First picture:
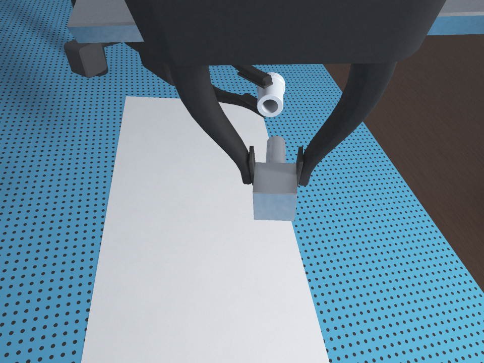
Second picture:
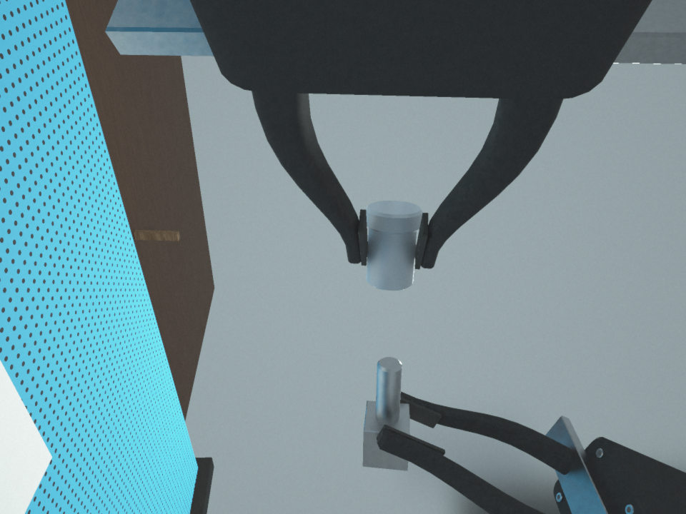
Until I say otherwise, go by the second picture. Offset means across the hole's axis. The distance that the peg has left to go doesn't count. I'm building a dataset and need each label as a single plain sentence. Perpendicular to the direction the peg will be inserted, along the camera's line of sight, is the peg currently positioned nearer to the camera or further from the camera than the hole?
It is positioned further from the camera.
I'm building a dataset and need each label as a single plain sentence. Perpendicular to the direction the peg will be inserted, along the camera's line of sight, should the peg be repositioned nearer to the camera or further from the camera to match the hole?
It should be repositioned nearer to the camera.
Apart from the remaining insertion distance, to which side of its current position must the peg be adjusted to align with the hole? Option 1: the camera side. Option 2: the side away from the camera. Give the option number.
1
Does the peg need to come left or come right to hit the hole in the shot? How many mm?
Left, 3 mm
